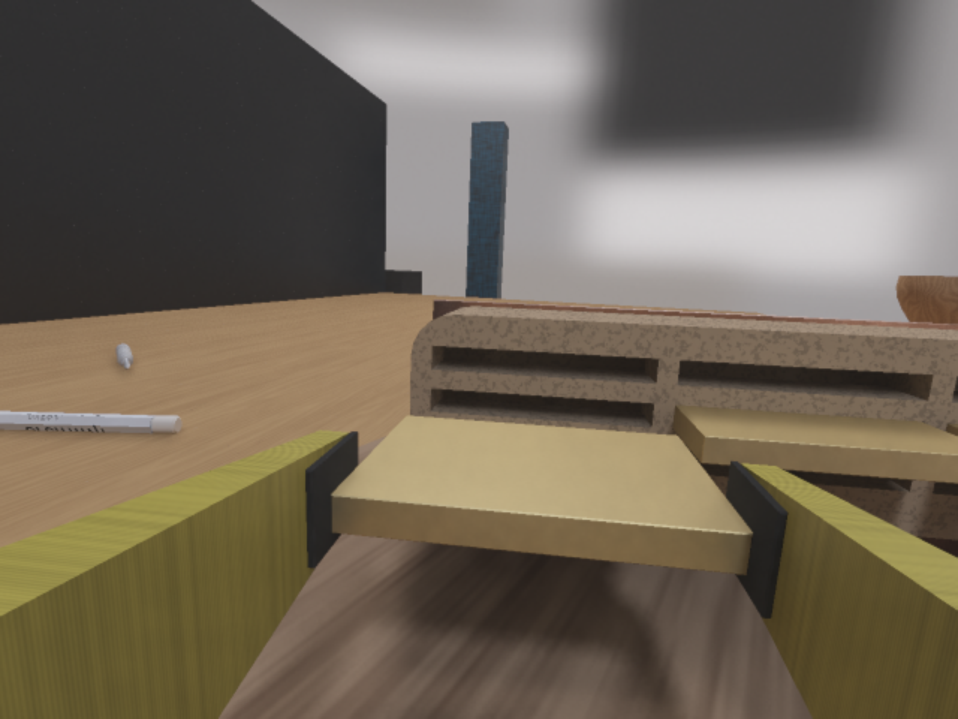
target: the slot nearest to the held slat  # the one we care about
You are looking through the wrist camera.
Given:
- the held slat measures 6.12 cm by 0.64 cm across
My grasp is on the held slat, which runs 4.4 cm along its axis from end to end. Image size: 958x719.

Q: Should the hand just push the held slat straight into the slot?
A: Yes. It's lined up and straight, so slide it straight in.
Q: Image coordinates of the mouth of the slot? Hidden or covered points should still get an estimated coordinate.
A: [539, 407]
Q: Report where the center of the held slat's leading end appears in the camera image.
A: [537, 438]
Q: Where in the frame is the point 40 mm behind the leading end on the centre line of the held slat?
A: [532, 519]
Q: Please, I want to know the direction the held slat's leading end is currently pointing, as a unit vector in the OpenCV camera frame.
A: [0.12, -0.18, 0.98]
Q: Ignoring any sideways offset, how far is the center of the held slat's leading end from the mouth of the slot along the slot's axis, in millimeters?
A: Unclear when looking along the axis: roughly 16 to 32 mm. A side view would help.
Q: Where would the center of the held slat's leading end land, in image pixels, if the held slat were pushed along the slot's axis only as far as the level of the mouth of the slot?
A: [539, 408]
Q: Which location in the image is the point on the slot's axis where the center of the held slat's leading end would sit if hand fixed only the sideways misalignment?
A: [537, 437]
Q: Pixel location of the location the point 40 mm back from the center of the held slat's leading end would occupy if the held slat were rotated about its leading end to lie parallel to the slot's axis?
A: [532, 518]
